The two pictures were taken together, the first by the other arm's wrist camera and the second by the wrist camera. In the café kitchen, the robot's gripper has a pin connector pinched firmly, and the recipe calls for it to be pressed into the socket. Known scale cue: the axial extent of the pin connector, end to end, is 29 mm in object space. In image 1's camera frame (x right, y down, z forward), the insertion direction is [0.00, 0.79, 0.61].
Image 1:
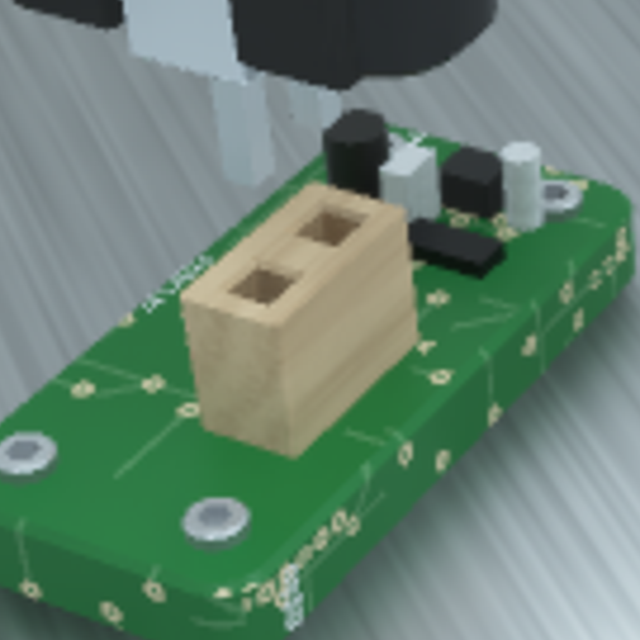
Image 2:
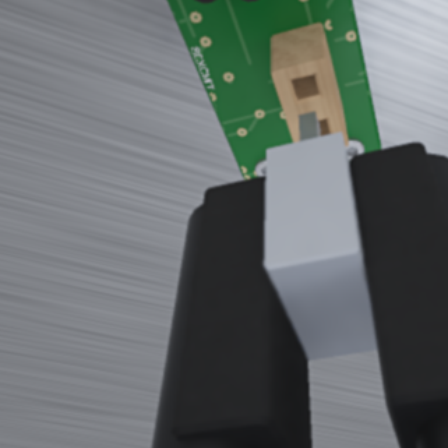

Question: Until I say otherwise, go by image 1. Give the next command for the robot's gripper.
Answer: It's lined up and straight, so guide it straight in.
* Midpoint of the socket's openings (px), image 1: [294, 252]
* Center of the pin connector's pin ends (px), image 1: [284, 146]
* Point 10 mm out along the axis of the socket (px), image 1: [278, 129]
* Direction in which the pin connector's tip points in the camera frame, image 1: [0.01, 0.79, 0.61]
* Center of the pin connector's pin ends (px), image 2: [315, 142]
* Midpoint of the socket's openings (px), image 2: [312, 111]
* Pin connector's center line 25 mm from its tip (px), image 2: [328, 282]
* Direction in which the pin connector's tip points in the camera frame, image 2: [0.00, -0.68, 0.73]
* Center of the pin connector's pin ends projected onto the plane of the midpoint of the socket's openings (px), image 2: [312, 109]
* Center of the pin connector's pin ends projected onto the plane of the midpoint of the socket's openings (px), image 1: [299, 250]
